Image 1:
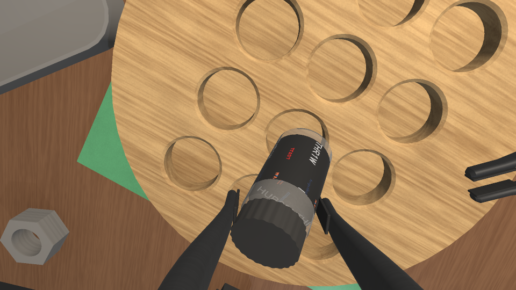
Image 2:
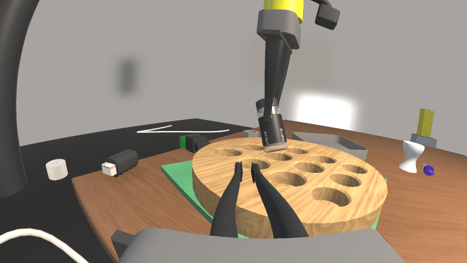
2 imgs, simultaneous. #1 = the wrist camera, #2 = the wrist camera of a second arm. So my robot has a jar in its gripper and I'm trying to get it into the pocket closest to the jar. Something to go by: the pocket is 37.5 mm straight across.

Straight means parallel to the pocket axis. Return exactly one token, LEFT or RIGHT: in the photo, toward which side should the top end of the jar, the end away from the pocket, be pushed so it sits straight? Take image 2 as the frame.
RIGHT
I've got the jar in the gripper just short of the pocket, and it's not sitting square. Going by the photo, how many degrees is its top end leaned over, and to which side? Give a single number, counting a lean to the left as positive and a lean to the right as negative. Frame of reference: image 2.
18°
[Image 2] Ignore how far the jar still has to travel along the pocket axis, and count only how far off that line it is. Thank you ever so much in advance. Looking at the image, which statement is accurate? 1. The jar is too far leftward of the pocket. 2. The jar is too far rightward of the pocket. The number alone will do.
1
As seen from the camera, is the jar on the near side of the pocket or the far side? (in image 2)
near
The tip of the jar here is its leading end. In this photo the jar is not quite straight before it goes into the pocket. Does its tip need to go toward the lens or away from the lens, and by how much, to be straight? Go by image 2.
Away from the lens, 20°
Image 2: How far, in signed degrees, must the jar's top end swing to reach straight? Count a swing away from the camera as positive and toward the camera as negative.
-20°
